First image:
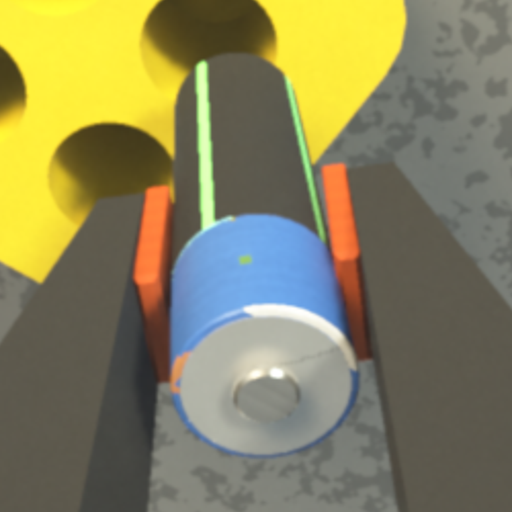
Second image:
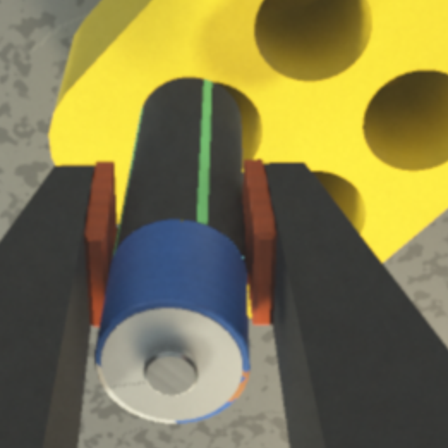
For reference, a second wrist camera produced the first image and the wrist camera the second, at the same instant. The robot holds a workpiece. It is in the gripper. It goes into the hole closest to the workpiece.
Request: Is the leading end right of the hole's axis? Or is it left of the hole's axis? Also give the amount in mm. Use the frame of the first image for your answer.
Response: 3.5 mm right
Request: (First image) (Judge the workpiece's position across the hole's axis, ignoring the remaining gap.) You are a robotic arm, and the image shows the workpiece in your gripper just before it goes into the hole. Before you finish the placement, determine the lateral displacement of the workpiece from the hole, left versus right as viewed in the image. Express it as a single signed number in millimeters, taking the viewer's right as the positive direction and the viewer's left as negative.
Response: +3.5 mm
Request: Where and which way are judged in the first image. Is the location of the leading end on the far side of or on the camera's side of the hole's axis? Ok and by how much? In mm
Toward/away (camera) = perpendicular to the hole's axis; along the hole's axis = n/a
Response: 4.6 mm to the far side
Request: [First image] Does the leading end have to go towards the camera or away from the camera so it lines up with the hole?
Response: Towards
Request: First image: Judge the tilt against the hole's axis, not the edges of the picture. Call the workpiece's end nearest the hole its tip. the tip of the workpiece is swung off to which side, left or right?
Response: left
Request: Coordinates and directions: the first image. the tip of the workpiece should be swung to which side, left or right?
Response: right
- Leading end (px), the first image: (235, 108)
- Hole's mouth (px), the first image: (208, 47)
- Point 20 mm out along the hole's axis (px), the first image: (203, 119)
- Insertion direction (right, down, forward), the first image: [0.03, -0.42, 0.91]
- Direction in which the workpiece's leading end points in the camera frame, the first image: [-0.03, -0.41, 0.91]
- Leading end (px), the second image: (190, 122)
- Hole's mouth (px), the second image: (206, 132)
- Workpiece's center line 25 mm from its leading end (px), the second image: (182, 218)
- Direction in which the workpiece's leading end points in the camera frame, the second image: [0.08, -0.42, 0.91]
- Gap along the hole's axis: 7.1 mm
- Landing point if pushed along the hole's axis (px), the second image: (189, 100)
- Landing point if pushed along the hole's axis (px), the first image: (236, 83)
